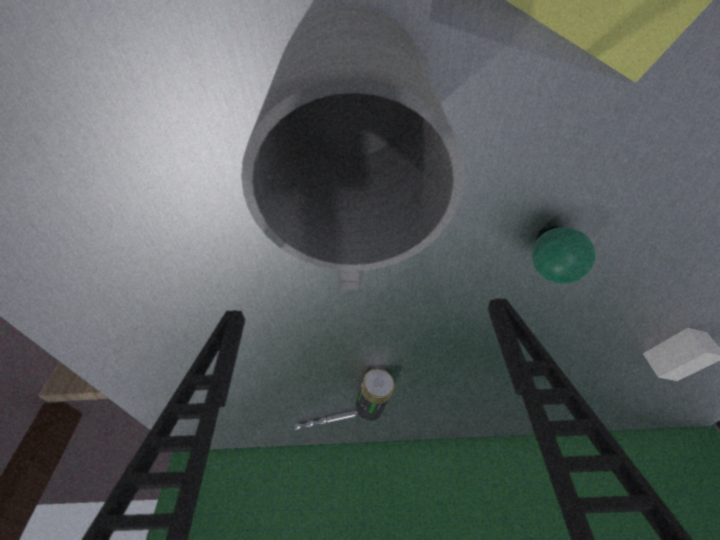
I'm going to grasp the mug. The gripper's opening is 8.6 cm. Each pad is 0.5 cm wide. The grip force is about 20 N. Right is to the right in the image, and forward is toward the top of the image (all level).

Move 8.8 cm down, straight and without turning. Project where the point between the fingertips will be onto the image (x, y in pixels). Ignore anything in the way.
[359, 174]

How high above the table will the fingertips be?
2.6 cm

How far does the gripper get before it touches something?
All the way

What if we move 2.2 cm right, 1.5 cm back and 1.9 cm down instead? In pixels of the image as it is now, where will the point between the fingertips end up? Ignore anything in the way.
[415, 295]

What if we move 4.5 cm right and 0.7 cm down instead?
[488, 291]

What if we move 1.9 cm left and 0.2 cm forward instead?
[310, 307]

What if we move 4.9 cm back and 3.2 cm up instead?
[367, 451]

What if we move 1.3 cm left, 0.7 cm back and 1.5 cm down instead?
[332, 290]

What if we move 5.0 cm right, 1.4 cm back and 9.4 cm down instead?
[448, 188]

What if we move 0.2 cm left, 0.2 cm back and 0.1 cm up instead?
[360, 314]

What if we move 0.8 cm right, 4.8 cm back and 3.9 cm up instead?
[389, 471]
